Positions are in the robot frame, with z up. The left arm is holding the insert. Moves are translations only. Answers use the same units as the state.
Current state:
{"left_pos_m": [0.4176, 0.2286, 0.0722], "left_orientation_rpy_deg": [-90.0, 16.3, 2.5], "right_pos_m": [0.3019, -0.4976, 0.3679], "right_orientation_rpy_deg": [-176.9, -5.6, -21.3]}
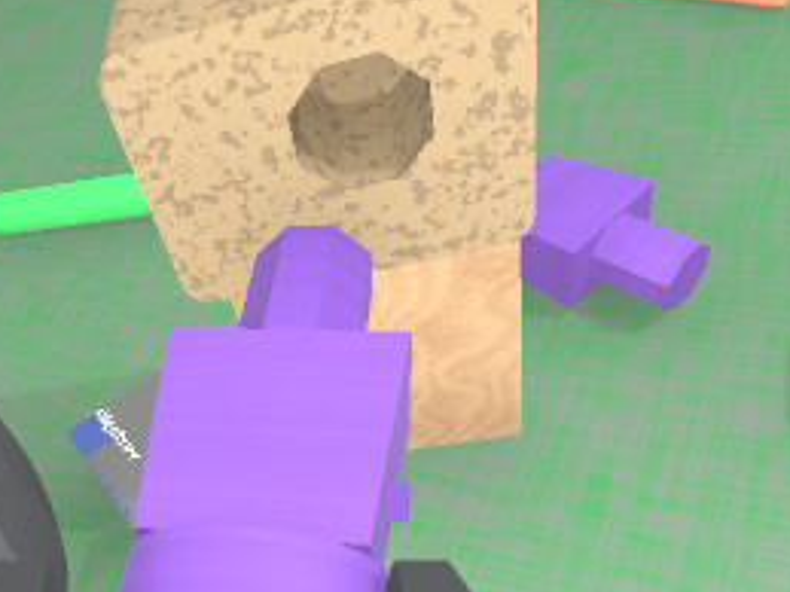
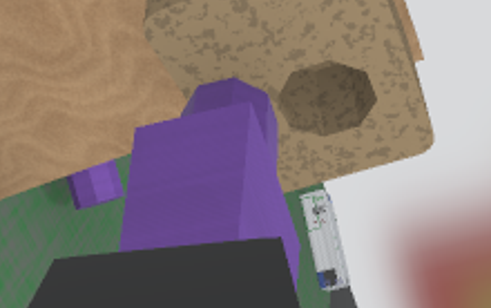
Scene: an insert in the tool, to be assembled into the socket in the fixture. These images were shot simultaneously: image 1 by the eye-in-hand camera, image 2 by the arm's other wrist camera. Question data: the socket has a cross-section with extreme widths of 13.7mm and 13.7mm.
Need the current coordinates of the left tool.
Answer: [0.4176, 0.2286, 0.0722]
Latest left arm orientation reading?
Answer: [-90.0, 16.3, 2.5]
